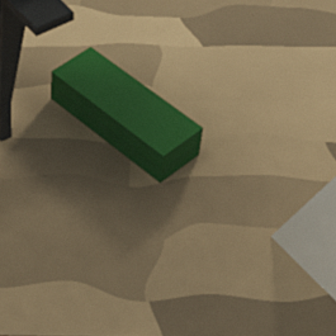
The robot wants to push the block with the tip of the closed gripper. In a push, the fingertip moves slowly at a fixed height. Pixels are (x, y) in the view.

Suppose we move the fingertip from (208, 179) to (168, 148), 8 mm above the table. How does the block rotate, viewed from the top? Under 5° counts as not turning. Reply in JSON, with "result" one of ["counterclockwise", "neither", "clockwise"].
{"result": "neither"}
